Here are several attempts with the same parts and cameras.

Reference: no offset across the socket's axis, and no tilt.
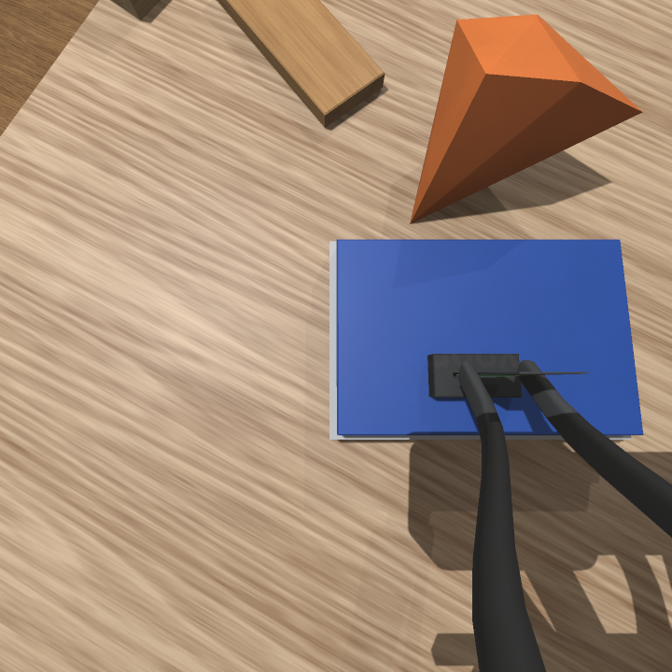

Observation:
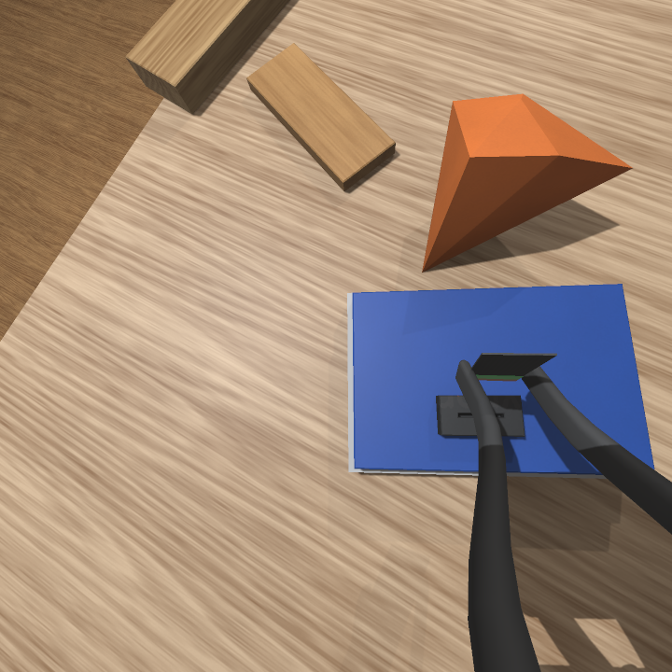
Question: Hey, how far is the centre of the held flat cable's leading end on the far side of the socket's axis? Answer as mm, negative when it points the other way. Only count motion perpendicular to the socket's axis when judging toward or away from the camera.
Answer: 0
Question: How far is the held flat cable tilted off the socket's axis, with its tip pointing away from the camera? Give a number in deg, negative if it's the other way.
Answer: 7.4
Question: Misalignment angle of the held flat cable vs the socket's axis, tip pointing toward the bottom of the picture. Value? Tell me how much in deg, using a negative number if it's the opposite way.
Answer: 5.0
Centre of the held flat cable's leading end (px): (489, 379)
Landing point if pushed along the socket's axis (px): (475, 382)
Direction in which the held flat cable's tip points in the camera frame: [0.25, 0.28, 0.93]

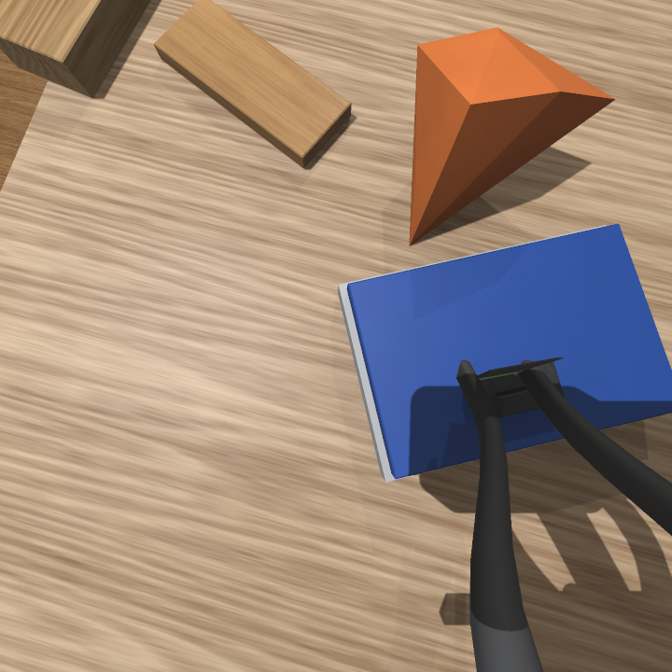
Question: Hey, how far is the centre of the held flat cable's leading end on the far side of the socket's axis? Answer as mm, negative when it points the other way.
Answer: -12
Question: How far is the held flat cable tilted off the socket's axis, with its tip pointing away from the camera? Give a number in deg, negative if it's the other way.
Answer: 12.4
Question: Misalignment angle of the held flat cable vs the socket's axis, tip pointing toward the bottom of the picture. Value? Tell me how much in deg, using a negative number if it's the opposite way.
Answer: 3.6
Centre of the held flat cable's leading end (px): (489, 377)
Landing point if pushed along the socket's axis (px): (483, 377)
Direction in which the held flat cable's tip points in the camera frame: [0.21, 0.20, 0.96]

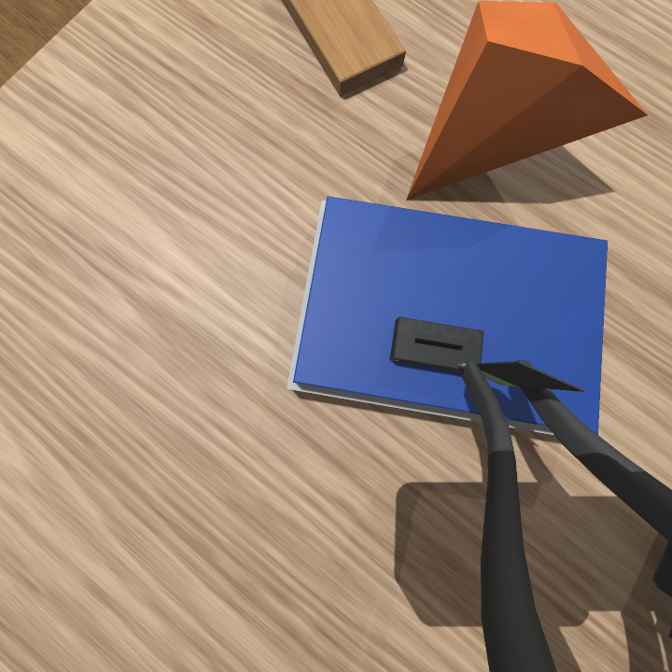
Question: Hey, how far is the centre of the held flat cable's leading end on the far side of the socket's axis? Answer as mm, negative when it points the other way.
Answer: 11
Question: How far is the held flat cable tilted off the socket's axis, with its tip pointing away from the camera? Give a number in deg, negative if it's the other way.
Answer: 0.9
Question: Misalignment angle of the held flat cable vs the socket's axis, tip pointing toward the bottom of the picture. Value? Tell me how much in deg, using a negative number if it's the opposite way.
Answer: -2.5
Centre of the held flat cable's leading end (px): (479, 374)
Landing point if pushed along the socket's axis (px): (478, 374)
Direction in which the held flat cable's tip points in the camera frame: [0.01, 0.11, 0.99]

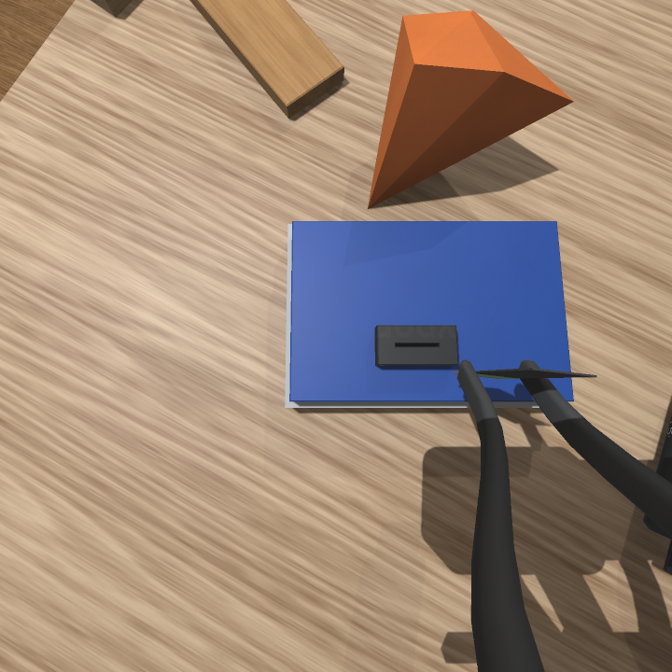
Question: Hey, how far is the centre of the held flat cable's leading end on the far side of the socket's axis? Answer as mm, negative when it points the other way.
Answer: 15
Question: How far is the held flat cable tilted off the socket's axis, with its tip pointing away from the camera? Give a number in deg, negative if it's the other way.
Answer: -5.5
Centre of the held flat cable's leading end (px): (476, 375)
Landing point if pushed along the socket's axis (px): (464, 375)
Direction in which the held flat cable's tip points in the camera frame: [-0.10, 0.14, 0.99]

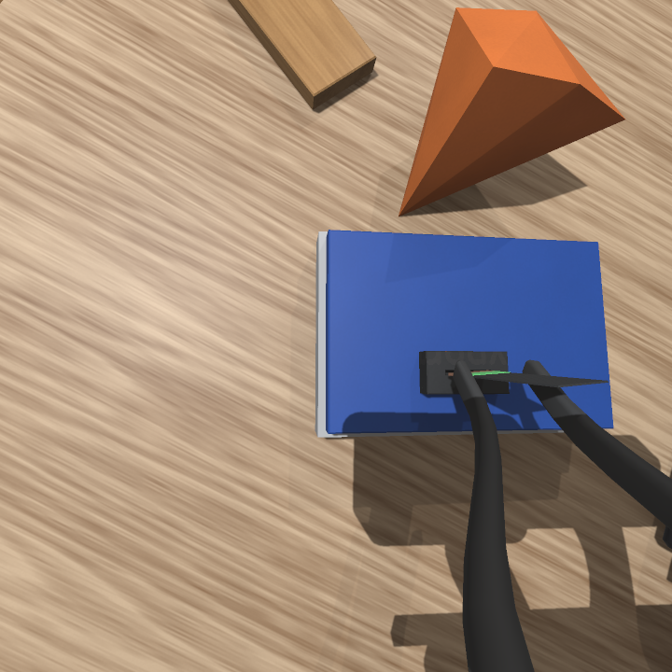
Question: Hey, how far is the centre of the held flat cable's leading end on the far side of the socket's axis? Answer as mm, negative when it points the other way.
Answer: -2
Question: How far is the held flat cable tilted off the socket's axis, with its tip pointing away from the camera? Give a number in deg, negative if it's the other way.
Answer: -11.2
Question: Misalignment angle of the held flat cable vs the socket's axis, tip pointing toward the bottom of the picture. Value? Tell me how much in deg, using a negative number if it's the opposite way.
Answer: -2.9
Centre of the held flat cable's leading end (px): (468, 372)
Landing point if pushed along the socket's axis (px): (463, 372)
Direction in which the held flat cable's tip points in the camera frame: [-0.30, 0.05, 0.95]

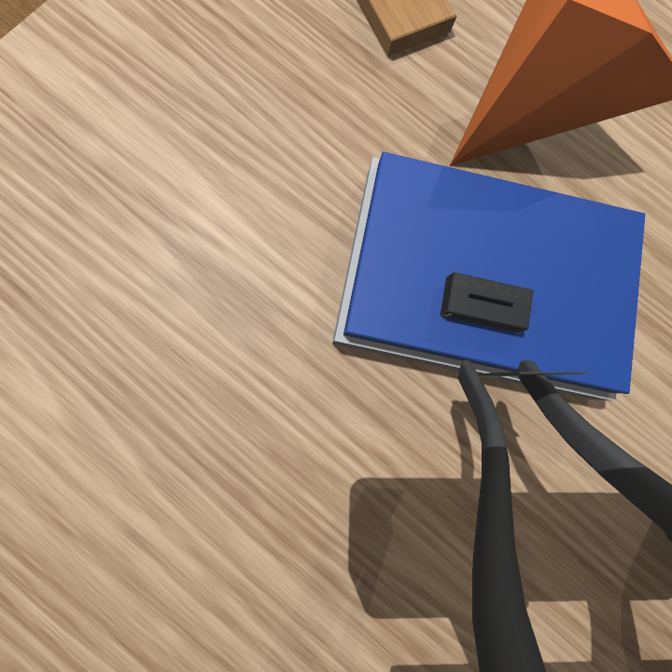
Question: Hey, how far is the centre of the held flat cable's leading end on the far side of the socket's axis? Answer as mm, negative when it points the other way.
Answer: -12
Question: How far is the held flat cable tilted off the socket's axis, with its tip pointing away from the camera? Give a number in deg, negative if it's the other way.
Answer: 3.4
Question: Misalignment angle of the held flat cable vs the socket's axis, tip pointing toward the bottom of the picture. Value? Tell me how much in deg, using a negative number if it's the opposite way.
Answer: 1.5
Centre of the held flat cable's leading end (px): (480, 375)
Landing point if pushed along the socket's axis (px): (476, 375)
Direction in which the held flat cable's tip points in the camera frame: [0.00, 0.14, 0.99]

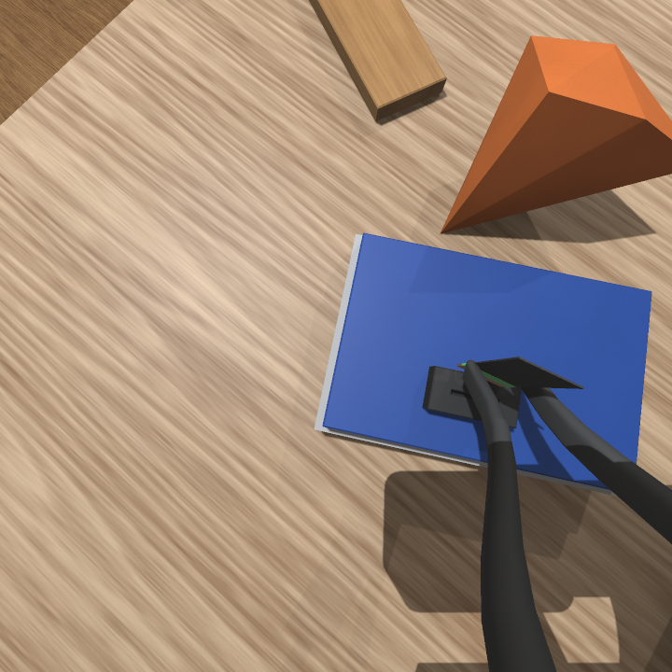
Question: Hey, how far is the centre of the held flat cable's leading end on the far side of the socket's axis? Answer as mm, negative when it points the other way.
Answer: 1
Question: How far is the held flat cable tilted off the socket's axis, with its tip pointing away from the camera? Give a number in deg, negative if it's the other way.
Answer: -0.1
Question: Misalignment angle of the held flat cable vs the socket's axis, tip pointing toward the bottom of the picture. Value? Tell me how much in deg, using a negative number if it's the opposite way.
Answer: 0.1
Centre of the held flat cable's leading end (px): (478, 375)
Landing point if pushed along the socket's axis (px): (478, 375)
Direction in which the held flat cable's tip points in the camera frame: [0.00, 0.14, 0.99]
